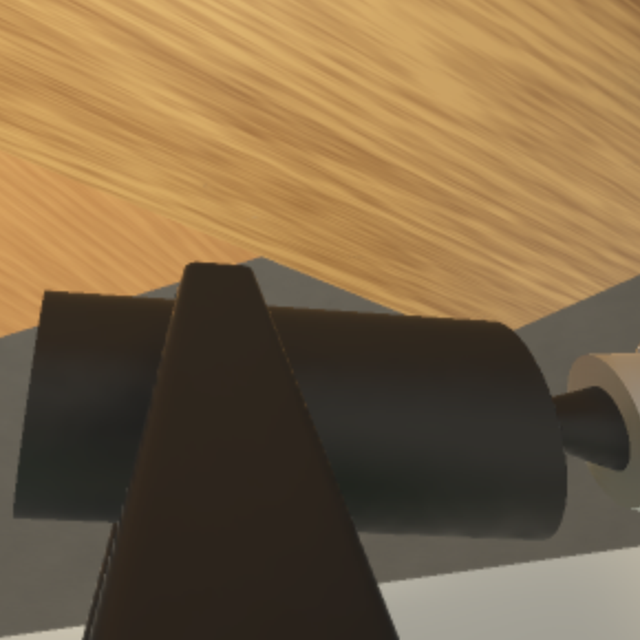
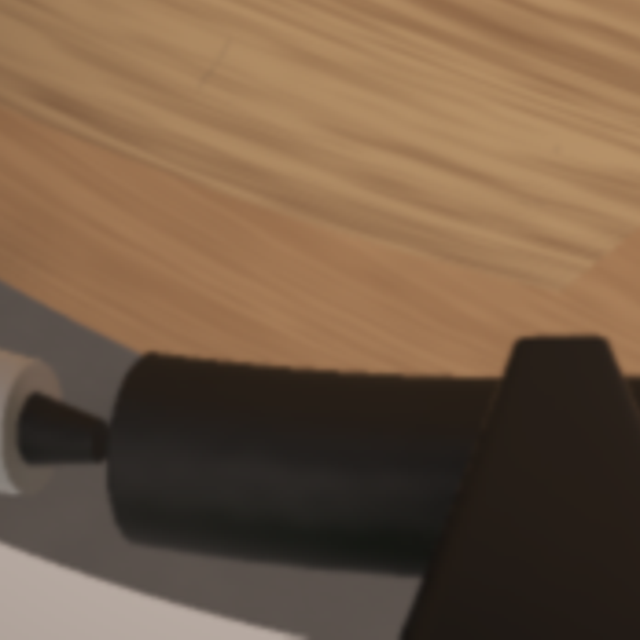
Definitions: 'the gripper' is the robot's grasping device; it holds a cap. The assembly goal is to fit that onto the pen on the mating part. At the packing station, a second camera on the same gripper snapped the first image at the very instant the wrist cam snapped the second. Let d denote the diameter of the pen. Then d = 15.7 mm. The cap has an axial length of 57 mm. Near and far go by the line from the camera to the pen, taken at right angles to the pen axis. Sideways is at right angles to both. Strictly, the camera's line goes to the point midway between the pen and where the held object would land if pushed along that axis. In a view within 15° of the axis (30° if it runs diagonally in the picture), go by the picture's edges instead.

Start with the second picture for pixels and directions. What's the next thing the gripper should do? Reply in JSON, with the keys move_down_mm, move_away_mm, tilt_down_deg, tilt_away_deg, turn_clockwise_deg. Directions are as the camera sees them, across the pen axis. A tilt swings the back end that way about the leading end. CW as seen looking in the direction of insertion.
{"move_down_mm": 0.0, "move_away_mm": 0.0, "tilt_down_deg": 0, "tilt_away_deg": 0, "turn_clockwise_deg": 0}
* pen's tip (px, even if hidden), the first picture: (549, 424)
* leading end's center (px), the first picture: (514, 422)
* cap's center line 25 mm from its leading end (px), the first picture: (309, 410)
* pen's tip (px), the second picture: (101, 441)
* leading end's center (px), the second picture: (144, 448)
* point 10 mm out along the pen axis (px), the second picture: (200, 456)
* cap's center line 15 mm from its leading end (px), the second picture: (298, 467)
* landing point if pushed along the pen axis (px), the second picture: (101, 441)
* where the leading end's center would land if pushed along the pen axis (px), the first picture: (549, 424)
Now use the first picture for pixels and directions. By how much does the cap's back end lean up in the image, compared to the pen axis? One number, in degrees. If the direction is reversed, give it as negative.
0.0
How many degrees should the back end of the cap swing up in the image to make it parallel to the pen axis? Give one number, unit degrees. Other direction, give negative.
0.0
